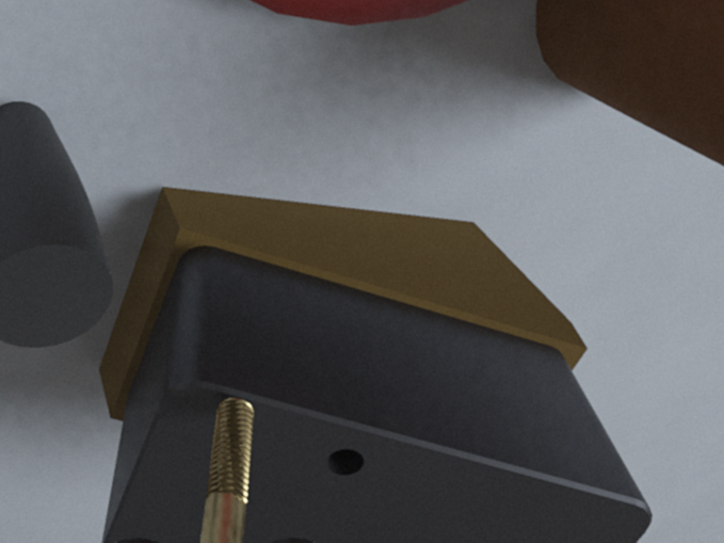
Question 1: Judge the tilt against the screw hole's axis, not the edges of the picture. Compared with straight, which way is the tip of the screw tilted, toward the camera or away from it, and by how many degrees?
Toward the camera, 4.8°

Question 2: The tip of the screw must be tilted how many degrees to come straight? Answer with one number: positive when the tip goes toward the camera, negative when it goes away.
-4.8°

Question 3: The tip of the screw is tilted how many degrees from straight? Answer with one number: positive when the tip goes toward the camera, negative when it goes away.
+4.8°

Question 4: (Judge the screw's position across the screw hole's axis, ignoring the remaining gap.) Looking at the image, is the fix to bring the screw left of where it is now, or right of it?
The fix is to bring it right.

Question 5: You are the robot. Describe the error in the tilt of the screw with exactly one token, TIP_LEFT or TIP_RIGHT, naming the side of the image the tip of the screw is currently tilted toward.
TIP_RIGHT

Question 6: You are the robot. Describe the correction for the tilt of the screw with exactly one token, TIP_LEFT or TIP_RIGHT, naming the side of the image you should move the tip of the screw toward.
TIP_LEFT

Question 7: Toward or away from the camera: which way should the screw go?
Away from the camera
